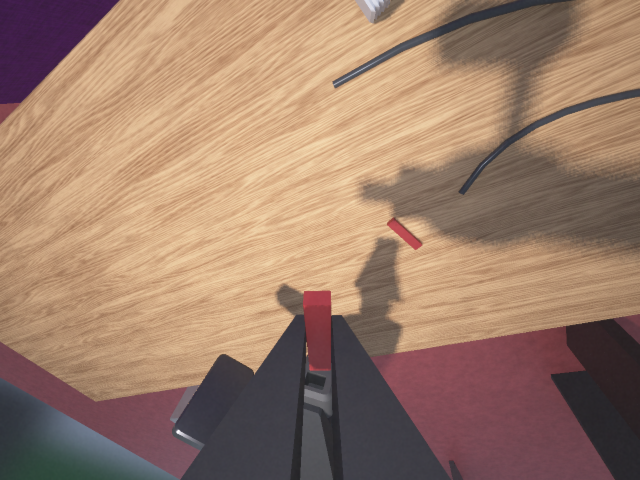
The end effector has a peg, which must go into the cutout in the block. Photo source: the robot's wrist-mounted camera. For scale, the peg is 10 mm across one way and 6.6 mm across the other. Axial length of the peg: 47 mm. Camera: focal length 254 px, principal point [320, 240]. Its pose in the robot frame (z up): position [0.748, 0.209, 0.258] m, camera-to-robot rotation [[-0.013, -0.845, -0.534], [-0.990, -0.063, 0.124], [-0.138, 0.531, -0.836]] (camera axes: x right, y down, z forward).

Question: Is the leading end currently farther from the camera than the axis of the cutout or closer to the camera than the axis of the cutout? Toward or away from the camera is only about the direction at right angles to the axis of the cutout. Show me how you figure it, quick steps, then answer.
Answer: Leading end at [320, 363], cutout at [315, 380]
Gap along the axis ≈ 23.3 mm
Pushed straight in, it lands at [321, 385]
Its miss has a component of 5.8 px closer to the camera
Scale that way ≈ 1.98 px/mm
Offset = 5.8 / 1.98 = 2.9 mm
Answer: closer
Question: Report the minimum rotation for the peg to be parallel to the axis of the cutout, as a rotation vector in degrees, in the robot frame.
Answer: [0, 0, 0]
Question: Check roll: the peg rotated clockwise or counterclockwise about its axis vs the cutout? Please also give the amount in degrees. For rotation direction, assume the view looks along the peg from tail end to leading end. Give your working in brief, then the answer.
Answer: Across its leading end, its midline runs from [309, 363] to [330, 363]
Matched to the cutout, that would run from [310, 360] to [330, 366]
So it's rolled about 16° counterclockwise
Answer: 16° counterclockwise
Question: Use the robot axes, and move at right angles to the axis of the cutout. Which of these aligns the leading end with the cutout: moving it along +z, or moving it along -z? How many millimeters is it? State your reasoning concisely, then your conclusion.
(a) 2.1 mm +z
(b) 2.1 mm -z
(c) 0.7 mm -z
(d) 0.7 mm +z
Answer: Move right ≈ -3.2 mm, along [0.02, -0.98, -0.21]
Move farther from the camera ≈ 2.9 mm, along [0.08, 0.21, -0.97]
z: -3.2 × -0.21 + 2.9 × -0.97 = -2.1 mm
Answer: b
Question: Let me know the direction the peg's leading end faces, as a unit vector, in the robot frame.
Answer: [-1.00, 0.00, -0.08]
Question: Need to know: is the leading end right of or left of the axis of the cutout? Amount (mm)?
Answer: 3.2 mm right
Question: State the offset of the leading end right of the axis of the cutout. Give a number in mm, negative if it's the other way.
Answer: 3.2
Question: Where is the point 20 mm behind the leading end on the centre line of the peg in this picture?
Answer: [319, 339]
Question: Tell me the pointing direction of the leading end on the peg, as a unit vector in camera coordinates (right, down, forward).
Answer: [0.02, 0.80, 0.60]
